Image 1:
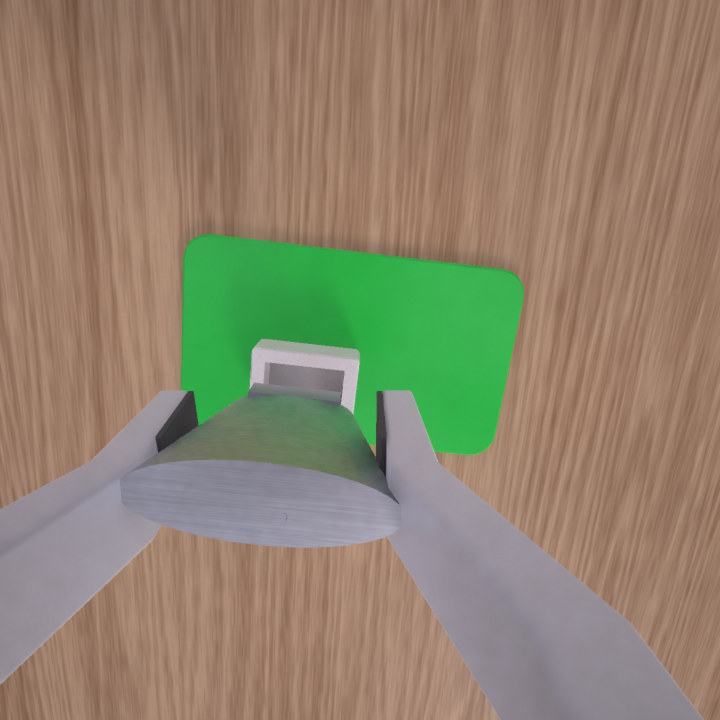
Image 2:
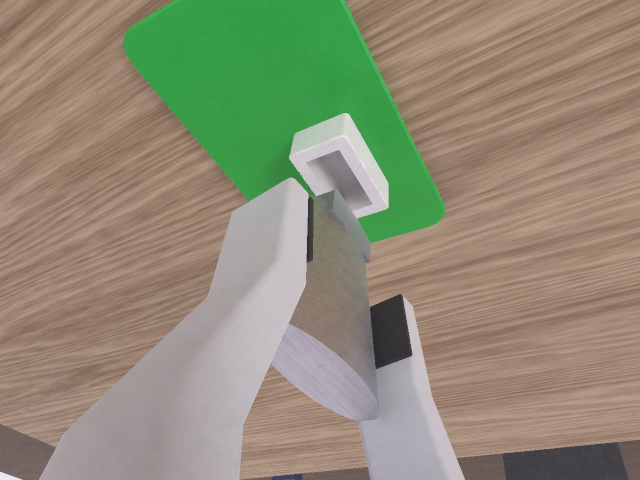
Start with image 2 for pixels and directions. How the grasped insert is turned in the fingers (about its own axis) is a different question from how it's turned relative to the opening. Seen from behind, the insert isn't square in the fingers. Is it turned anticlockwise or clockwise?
clockwise
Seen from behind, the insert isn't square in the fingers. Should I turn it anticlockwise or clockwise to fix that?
anticlockwise
